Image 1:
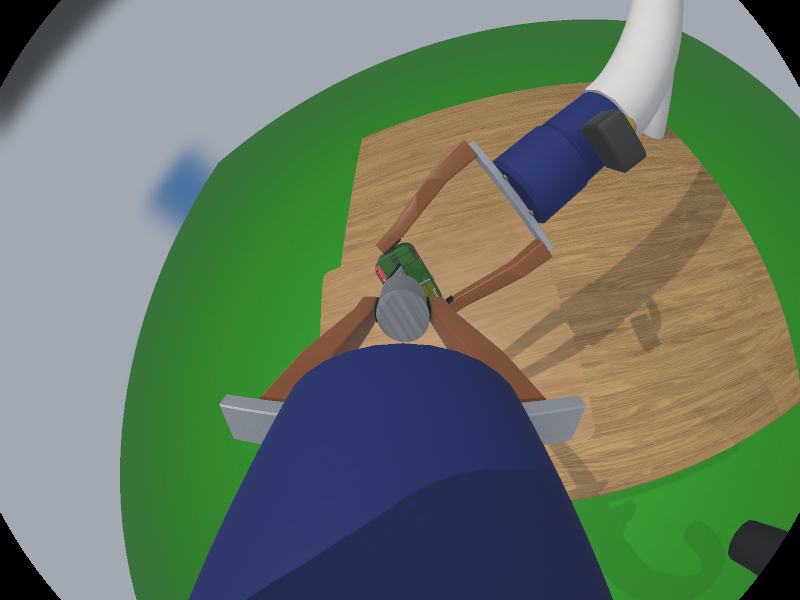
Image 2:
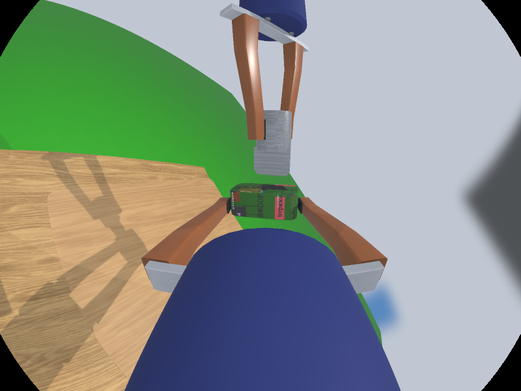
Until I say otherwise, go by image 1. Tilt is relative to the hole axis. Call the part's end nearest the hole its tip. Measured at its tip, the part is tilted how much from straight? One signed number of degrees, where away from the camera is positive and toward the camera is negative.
+2.3°
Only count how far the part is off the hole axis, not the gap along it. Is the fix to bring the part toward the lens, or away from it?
Away from the lens, 2.7 mm.
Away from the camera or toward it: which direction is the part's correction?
Away from the camera.
